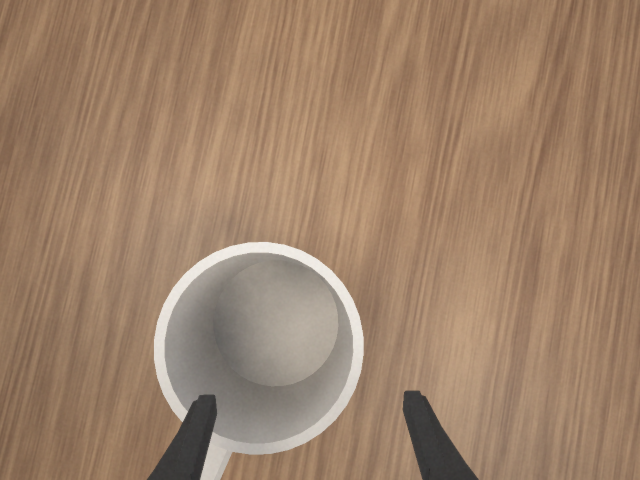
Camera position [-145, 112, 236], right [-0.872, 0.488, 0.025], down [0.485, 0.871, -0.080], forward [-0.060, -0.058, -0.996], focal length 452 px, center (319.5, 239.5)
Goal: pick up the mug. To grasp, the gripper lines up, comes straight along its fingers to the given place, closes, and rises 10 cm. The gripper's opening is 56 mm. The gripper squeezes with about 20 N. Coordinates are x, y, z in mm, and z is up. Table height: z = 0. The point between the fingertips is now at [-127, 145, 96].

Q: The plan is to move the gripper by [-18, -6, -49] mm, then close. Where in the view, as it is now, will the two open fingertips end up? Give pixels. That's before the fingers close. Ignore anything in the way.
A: [272, 335] and [407, 332]

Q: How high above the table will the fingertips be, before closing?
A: 47 mm

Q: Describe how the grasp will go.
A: It's held firmly, and lifts cleanly.

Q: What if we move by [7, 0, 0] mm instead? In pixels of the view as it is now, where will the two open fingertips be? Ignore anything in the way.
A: [195, 416] and [382, 412]

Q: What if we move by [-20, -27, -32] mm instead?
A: [247, 290] and [395, 288]

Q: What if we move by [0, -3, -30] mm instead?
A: [228, 372] and [380, 369]
